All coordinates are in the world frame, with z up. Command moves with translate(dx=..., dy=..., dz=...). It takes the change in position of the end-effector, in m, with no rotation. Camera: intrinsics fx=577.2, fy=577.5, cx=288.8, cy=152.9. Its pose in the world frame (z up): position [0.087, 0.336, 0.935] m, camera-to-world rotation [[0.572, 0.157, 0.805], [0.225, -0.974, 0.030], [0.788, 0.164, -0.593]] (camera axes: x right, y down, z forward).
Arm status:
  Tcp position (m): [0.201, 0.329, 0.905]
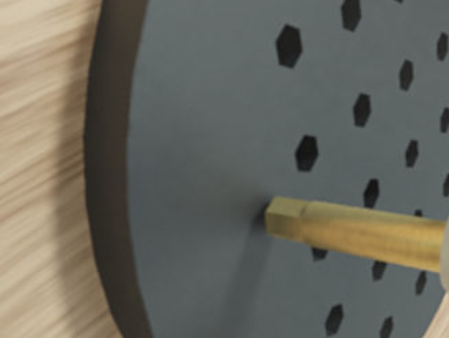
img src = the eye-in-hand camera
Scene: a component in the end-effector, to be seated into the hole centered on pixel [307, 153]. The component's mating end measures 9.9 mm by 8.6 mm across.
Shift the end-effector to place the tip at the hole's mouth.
translate(dx=0.010, dy=0.016, dz=-0.002)
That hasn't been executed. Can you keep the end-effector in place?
translate(dx=0.000, dy=0.000, dz=0.000)
